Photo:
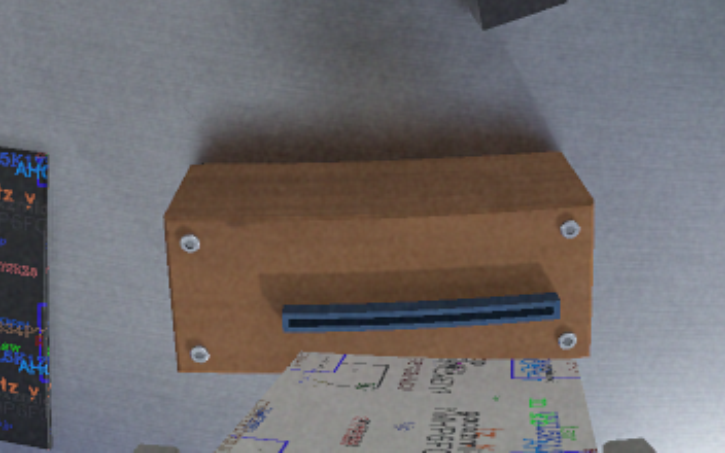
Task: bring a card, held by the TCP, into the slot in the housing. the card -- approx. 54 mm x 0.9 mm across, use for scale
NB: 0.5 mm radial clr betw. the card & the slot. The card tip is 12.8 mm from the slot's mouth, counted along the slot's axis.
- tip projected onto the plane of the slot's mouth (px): (432, 331)
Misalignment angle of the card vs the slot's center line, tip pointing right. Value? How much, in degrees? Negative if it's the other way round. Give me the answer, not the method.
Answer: +6
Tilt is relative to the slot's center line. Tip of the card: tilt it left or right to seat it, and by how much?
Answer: Left by 6°
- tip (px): (437, 359)
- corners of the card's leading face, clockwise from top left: (307, 351), (569, 358), (568, 362), (307, 355)
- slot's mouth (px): (422, 319)
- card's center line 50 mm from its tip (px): (413, 442)
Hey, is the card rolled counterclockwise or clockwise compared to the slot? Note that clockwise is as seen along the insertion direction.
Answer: clockwise
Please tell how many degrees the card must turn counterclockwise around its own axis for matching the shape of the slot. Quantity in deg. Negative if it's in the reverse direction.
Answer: +2
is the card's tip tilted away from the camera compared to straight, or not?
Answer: yes
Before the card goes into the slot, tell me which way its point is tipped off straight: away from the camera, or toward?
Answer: Away
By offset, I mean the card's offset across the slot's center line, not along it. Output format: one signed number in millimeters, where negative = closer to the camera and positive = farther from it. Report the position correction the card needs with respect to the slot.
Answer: -3.3
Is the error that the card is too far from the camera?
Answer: Yes
